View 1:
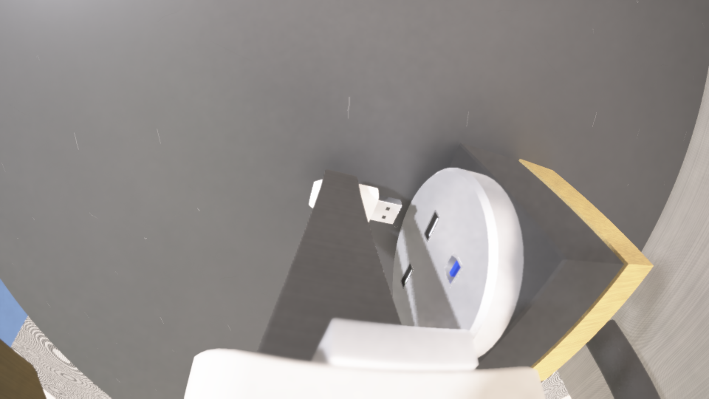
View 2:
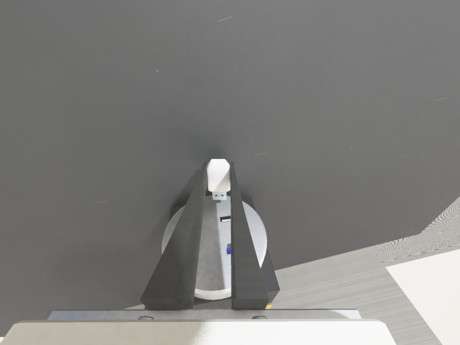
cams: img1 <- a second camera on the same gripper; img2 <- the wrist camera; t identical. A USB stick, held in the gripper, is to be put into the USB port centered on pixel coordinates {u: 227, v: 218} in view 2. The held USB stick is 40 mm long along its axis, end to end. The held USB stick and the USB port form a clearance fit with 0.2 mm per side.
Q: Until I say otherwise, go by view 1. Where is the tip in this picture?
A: (396, 212)

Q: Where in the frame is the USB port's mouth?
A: (431, 226)

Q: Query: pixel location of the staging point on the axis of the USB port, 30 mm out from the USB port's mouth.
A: (365, 215)

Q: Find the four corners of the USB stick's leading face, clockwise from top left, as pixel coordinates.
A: (401, 199), (402, 205), (392, 224), (391, 218)

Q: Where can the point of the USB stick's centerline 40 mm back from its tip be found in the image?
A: (312, 193)

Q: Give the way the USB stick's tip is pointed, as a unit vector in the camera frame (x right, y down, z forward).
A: [0.96, 0.21, 0.18]

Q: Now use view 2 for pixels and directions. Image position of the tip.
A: (219, 198)

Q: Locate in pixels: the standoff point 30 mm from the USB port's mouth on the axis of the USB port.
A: (226, 196)

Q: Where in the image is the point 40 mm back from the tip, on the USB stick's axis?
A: (218, 161)

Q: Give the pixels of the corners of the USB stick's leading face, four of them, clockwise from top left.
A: (213, 196), (226, 196), (226, 200), (212, 200)

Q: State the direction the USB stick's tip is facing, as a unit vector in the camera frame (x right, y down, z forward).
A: [-0.01, 0.78, 0.63]

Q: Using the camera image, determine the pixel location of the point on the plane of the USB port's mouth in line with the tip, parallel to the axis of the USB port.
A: (220, 205)

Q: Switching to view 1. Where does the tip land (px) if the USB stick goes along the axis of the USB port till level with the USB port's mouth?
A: (418, 215)

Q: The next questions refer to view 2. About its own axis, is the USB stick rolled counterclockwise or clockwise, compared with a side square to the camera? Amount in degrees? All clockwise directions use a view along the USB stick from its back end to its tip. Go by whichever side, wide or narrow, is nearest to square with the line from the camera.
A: clockwise, 4°

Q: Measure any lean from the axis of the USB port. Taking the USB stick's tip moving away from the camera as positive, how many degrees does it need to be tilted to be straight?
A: 4°

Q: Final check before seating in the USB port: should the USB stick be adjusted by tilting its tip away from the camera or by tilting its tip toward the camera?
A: It should be adjusted by tilting its tip 4° away from the camera.

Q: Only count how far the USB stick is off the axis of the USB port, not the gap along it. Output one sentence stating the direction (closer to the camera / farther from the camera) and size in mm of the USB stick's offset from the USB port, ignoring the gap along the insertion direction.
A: The USB stick is 14.0 mm farther from the camera.

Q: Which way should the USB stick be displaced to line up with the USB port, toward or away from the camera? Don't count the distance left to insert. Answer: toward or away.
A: toward

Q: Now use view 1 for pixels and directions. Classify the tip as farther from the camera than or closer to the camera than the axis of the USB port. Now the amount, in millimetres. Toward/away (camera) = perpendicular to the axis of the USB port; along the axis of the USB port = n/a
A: farther, 14.8 mm
